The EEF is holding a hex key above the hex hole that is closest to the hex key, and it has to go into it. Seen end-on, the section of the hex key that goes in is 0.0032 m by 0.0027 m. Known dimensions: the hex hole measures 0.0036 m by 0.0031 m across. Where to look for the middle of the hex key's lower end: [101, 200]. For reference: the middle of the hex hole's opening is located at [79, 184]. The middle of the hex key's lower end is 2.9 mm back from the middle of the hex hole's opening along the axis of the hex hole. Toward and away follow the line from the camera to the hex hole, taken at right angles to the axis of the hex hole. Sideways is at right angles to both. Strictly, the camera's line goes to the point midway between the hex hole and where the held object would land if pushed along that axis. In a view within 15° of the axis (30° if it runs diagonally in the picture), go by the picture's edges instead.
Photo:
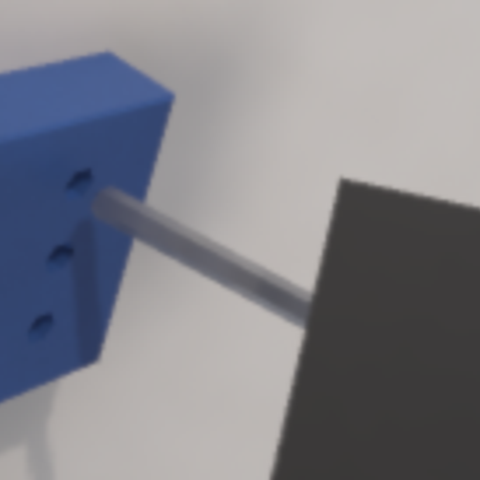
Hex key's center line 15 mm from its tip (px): [227, 268]
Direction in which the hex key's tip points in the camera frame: [-0.86, -0.38, 0.34]
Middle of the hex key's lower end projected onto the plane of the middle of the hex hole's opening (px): [79, 185]

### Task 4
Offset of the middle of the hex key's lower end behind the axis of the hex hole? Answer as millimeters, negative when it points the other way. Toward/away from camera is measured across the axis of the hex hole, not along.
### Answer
0.1

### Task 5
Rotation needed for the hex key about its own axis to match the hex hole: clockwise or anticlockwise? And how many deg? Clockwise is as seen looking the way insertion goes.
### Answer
Unclear from this view: probably between 33° clockwise and 9° anticlockwise. A closer look or another angle would help.

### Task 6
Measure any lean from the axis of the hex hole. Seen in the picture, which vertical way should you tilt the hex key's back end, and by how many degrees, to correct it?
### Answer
Down, 5°

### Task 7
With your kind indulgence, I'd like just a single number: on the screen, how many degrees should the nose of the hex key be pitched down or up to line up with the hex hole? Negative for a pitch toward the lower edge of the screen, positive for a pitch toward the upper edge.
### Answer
+5°
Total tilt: 6°
